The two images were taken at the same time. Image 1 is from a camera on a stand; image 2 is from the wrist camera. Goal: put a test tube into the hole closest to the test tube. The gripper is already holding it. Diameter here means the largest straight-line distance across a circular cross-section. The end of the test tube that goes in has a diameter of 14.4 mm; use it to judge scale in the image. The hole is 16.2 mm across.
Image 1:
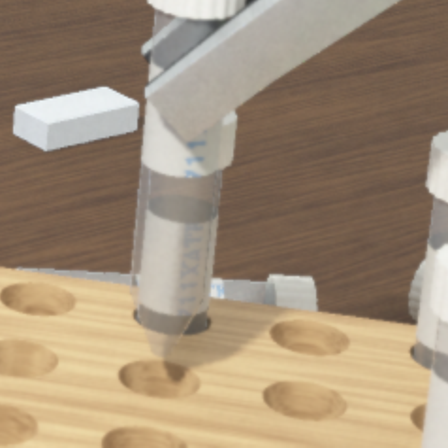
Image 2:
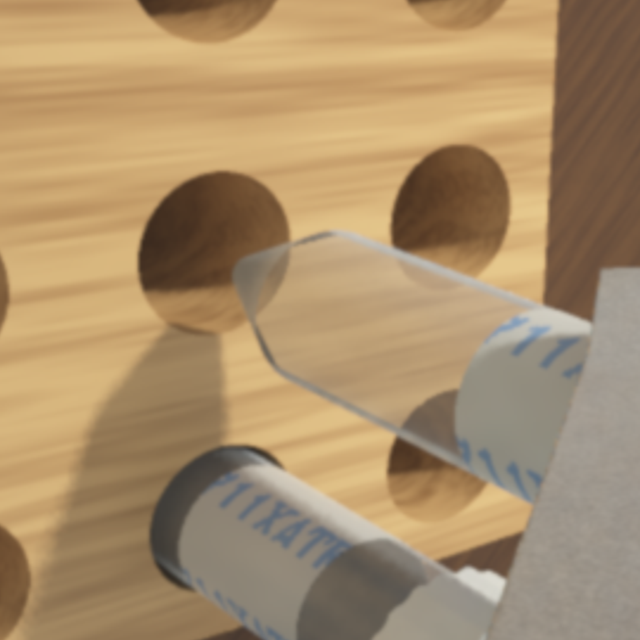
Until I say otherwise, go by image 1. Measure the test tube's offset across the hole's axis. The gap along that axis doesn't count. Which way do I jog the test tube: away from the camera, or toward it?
toward

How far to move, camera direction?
1 mm toward the camera.
